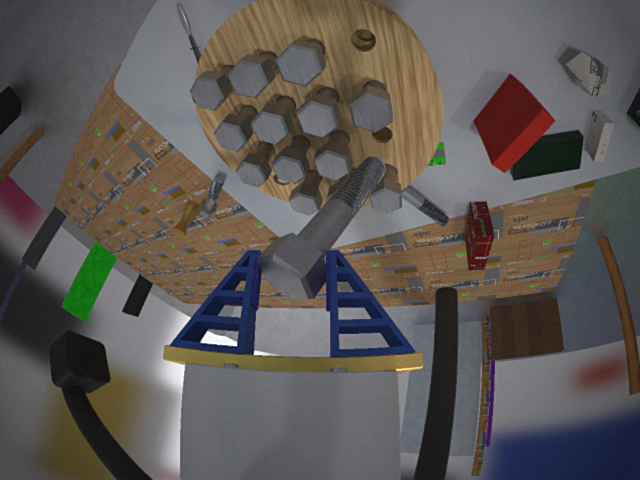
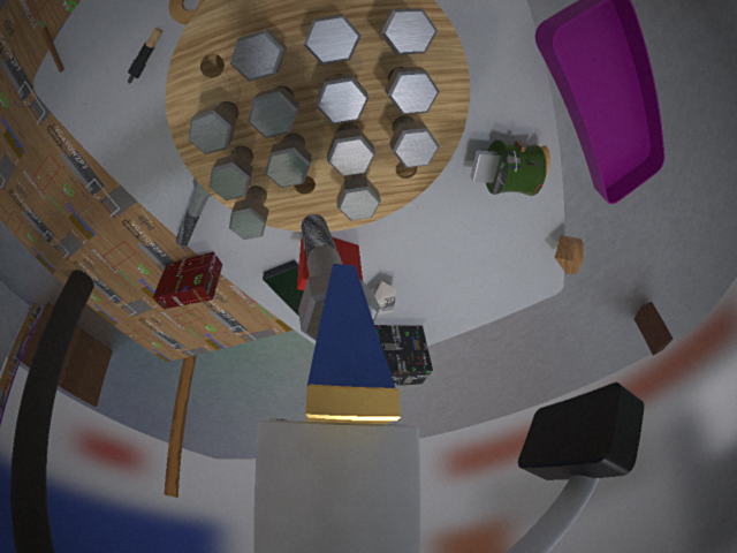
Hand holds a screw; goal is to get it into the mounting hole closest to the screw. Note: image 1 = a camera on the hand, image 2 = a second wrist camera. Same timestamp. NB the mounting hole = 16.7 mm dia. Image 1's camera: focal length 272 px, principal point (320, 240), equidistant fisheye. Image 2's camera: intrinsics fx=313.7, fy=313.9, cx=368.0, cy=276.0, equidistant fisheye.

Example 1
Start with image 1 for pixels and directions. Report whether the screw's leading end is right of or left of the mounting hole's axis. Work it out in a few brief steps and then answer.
Tip at (374, 167), mounting hole at (381, 134)
Gap along the axis ≈ 53.9 mm
Pushed straight in, it lands at (378, 124)
Its miss has a component of 4.0 px left
Scale that way ≈ 1.28 px/mm
Offset = 4.0 / 1.28 = 3.1 mm
So: Left
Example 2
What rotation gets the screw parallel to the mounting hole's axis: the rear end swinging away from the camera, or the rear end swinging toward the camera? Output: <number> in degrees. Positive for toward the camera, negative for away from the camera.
-8
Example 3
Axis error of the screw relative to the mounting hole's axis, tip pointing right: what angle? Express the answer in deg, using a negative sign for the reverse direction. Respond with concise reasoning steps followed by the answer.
Tip at (374, 167)
50 mm back along its center line: (337, 213)
If it were straight, that would be at (367, 229)
The difference has a component of 31.4 px left
At about 2.0 px/mm, that's 31.4 / 2.0 = 15.7 mm
Its rear end leans asin(15.7 / 50) = 18° that way, so its tip points right
So: 18
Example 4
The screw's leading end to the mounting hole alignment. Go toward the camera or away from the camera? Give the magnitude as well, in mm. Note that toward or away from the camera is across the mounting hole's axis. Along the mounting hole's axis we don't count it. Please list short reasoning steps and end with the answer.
Image 1: tip at (374, 167), mounting hole at (381, 134)
Image 2: tip at (313, 225), mounting hole at (304, 184)
Let g be the gap along the axis, d the offset away from image 1's camera, and s the offset to the right in image 1
s ≈ -3.1 mm
In image 1 it looks 20.8 mm out along the axis: 0.53 g + 0.85 d + 0.01 s = 20.8
In image 2 it looks 8.4 mm across the axis (right is positive): -0.99 d + 0.13 s = 8.4
Solving: g = 53.6 mm, d = -8.9 mm
So: Away, 8.9 mm
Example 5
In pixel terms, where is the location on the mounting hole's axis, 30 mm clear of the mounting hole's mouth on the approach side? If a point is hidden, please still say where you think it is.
(380, 156)
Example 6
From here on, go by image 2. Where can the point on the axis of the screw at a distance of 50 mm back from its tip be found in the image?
(323, 261)
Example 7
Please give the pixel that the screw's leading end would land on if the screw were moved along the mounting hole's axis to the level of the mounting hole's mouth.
(316, 181)
